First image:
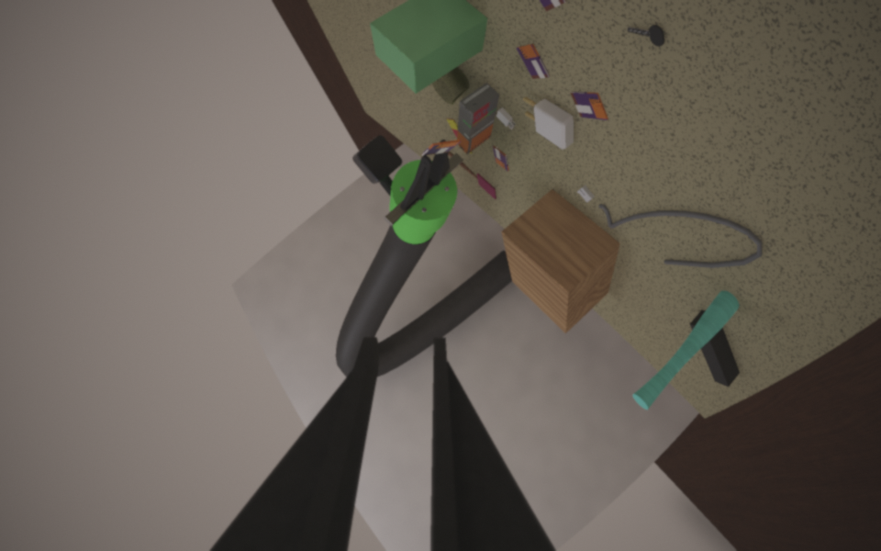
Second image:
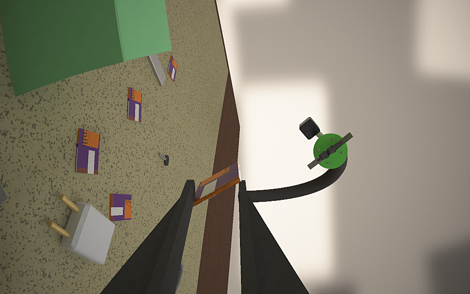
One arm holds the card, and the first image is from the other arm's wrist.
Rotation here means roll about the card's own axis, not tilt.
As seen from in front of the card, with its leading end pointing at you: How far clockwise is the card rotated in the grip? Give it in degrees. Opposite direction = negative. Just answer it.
+29
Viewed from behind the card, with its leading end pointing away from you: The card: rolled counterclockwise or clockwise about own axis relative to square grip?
counterclockwise
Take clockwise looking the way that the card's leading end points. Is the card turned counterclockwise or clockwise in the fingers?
counterclockwise
